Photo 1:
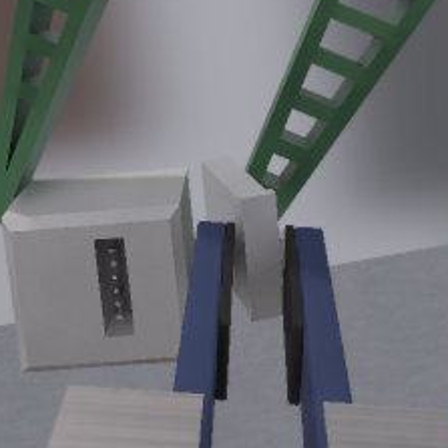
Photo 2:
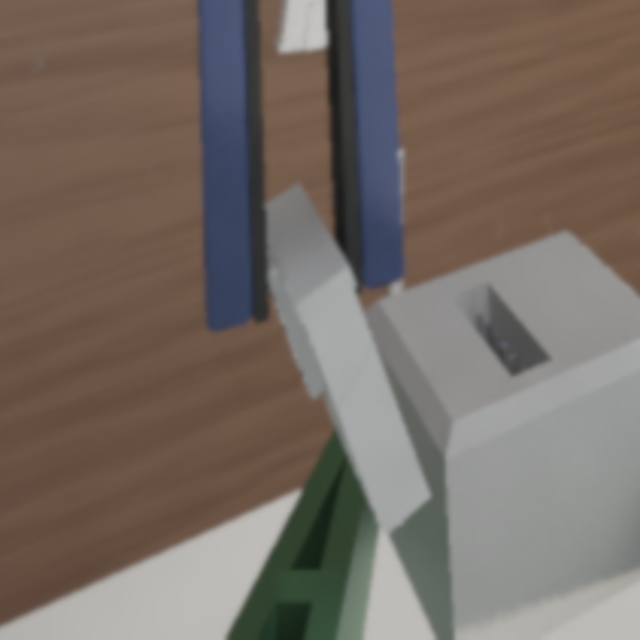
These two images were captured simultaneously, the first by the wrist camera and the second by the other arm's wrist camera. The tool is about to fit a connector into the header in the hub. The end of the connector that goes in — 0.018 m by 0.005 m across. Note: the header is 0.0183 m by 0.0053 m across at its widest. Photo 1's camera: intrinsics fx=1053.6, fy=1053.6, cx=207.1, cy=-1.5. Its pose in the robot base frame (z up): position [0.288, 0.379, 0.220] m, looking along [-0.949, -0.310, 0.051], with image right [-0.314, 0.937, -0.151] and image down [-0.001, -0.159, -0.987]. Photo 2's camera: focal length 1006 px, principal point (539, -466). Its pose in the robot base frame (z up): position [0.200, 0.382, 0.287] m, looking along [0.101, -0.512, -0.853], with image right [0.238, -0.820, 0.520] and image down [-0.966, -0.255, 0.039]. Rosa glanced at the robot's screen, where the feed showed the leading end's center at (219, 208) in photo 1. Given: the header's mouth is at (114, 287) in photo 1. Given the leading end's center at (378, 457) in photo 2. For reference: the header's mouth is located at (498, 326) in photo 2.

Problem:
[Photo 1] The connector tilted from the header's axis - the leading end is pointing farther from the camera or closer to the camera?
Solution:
farther
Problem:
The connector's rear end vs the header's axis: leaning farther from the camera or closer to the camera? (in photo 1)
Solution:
closer
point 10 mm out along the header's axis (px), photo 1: (106, 313)
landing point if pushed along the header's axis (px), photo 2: (379, 466)
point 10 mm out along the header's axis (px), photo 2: (493, 238)
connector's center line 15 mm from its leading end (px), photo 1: (245, 237)
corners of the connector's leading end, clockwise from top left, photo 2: (332, 421), (373, 388), (431, 499), (385, 539)
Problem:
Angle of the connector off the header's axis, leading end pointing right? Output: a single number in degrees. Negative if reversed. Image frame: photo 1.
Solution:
-17
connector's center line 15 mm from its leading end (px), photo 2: (328, 322)
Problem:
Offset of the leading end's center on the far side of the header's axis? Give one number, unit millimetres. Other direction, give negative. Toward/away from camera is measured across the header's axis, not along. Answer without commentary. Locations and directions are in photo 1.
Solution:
-18.8
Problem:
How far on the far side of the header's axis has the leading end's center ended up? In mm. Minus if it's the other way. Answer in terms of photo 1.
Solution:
-18.8
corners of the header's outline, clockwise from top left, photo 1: (93, 239), (123, 237), (135, 335), (105, 337)
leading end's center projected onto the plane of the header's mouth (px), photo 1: (219, 206)
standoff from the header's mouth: 0.8 mm
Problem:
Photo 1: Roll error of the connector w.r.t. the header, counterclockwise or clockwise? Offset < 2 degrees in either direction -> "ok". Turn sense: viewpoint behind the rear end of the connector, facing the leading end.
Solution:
ok
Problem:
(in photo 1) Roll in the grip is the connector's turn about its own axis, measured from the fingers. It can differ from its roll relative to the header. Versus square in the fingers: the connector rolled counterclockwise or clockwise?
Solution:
counterclockwise
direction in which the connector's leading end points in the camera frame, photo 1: [-0.27, -0.12, 0.96]
